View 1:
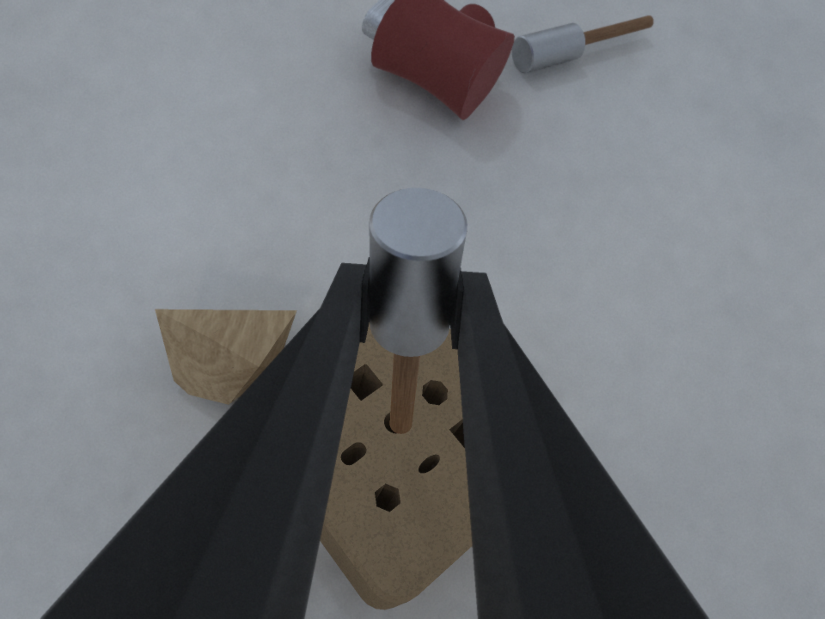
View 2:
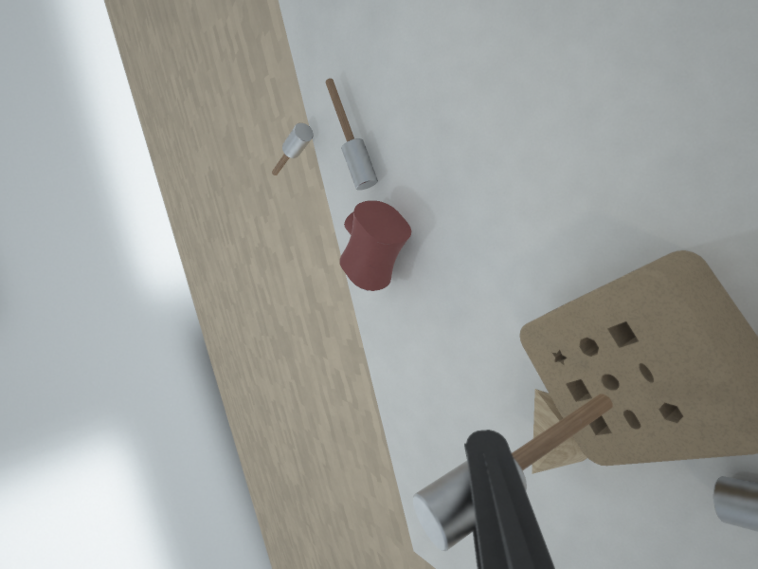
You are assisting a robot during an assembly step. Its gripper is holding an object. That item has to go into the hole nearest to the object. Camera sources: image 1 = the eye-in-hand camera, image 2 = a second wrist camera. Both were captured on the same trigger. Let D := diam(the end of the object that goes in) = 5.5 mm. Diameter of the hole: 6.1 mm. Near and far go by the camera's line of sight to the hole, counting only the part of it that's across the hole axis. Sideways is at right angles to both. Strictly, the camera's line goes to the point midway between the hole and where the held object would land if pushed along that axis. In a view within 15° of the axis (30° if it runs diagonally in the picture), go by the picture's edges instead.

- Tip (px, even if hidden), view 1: [400, 424]
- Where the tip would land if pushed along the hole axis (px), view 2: [621, 388]
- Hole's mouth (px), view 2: [609, 382]
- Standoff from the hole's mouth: 10.9 mm
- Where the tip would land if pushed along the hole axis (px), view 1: [394, 437]
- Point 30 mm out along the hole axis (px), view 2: [562, 418]
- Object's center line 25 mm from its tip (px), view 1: [405, 375]

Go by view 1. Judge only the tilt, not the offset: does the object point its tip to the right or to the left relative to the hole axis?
Right

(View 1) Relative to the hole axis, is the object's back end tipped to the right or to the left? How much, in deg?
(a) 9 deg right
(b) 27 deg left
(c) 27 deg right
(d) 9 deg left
d

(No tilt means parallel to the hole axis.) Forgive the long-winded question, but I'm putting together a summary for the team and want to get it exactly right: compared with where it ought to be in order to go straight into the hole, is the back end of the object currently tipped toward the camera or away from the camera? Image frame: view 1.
Away

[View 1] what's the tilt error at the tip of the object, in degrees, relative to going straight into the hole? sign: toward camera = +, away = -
+4°
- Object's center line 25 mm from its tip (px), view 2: [555, 435]
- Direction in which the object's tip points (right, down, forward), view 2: [0.85, -0.33, 0.40]
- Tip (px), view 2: [606, 400]
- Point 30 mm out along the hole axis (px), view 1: [414, 381]

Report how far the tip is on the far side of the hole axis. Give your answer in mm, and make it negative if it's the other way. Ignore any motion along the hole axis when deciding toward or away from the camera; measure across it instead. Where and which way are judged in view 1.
-3.9

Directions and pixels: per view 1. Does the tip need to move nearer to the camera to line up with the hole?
No
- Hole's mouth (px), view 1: [395, 422]

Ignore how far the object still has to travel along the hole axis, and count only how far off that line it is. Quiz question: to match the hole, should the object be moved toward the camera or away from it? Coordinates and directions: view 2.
Away from it
